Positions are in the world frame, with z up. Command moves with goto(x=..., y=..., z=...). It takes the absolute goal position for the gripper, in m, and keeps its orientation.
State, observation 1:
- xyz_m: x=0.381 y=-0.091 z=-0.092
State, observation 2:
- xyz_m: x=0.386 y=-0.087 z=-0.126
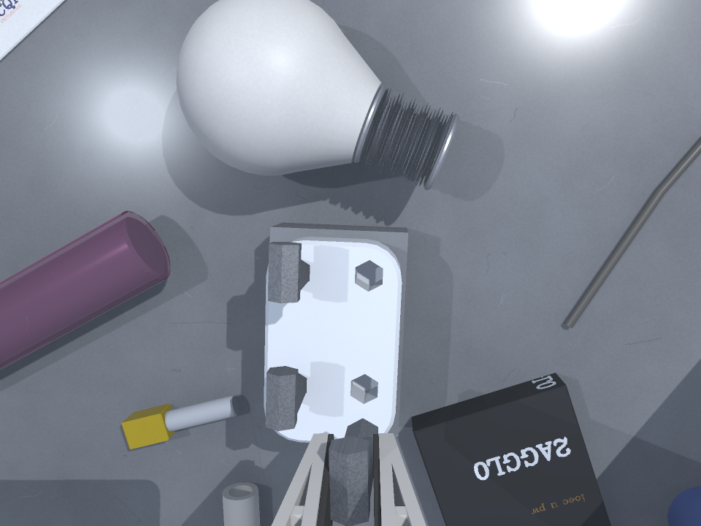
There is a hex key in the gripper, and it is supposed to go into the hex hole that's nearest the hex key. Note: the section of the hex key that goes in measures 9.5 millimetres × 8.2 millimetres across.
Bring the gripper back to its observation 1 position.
goto(x=0.381, y=-0.091, z=-0.092)
